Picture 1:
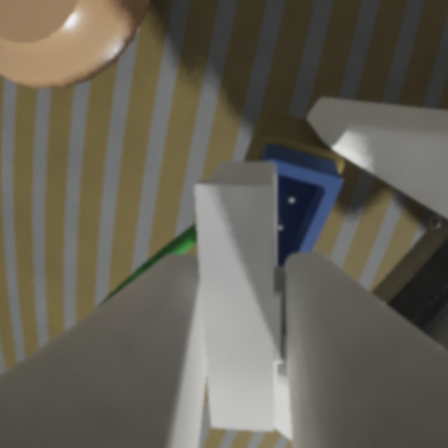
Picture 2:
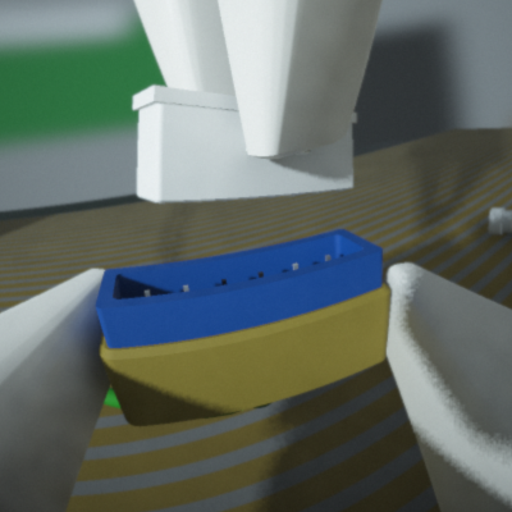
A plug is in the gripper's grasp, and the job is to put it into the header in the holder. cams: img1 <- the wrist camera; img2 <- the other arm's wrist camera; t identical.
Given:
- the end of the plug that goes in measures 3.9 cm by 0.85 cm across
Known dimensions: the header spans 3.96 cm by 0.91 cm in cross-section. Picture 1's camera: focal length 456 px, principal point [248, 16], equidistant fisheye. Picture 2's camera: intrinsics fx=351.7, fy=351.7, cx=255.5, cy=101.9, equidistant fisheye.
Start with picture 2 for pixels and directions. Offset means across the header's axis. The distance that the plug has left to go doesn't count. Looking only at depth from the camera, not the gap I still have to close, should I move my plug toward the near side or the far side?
Toward the near side.
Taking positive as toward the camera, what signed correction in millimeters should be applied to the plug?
+5.2 mm
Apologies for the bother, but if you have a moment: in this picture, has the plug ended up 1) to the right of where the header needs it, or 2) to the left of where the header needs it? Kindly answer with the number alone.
1
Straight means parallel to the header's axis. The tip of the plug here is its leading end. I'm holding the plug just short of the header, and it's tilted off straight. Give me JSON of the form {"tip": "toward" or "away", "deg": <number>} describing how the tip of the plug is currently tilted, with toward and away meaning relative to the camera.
{"tip": "toward", "deg": 8}
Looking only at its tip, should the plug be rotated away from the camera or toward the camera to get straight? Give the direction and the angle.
Away from the camera, 8°
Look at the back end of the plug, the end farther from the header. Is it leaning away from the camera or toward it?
Away
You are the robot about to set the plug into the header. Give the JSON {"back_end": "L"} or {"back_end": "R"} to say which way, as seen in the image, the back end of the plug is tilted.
{"back_end": "R"}
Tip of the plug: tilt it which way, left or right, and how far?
6° to the right
